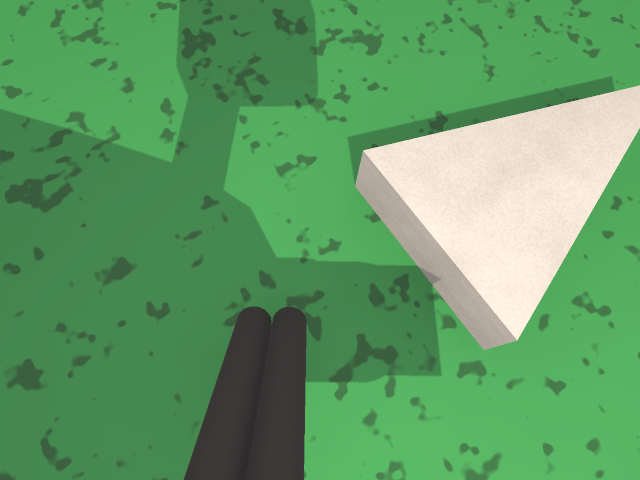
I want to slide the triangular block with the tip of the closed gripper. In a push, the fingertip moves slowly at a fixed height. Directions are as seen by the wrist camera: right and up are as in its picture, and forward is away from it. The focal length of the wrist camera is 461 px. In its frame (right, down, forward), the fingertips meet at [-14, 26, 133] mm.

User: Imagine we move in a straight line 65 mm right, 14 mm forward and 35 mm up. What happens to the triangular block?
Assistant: It slides along with almost no turn.

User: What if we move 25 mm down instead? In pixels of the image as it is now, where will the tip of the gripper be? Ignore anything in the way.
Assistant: [273, 414]

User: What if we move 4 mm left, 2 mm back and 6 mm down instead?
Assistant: [257, 351]

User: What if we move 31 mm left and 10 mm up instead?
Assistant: [164, 293]
